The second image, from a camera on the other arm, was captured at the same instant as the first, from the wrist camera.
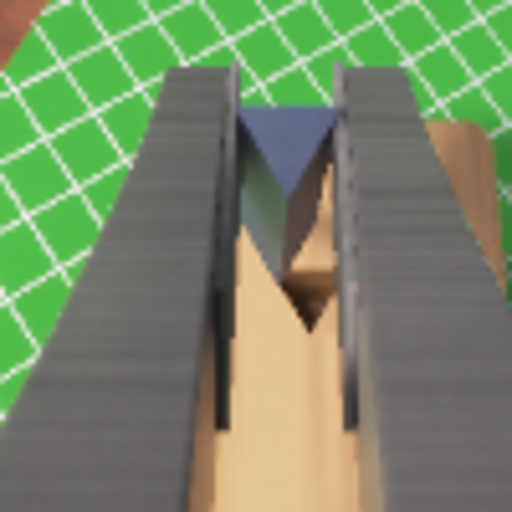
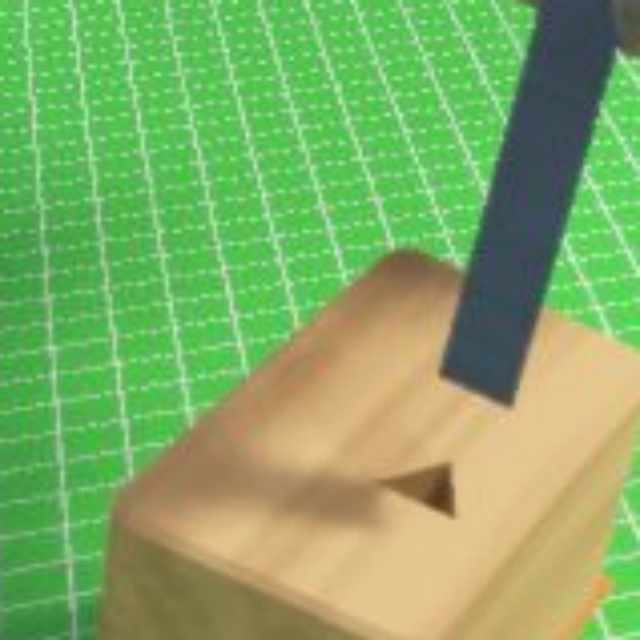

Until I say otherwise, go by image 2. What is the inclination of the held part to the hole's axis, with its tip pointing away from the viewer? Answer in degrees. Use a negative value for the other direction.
-10
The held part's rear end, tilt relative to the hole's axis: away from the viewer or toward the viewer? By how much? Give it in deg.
Away, 10°
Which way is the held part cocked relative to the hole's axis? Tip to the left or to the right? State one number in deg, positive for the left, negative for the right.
3
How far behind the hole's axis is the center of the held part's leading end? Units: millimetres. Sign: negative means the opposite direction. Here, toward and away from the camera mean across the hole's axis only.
-1.3
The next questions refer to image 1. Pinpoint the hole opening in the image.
(309, 290)
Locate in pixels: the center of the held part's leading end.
(278, 245)
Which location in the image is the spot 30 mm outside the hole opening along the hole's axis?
(314, 200)
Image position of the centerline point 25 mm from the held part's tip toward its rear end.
(282, 206)
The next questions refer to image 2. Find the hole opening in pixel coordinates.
(427, 487)
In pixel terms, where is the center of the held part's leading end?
(484, 386)
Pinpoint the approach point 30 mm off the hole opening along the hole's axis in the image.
(475, 260)
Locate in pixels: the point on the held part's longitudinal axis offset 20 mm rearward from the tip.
(534, 211)
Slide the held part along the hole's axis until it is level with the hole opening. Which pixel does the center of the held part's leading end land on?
(458, 502)
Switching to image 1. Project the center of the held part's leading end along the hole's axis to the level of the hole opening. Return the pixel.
(278, 290)
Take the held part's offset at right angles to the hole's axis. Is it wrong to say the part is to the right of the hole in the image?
Yes
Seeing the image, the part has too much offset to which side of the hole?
The left
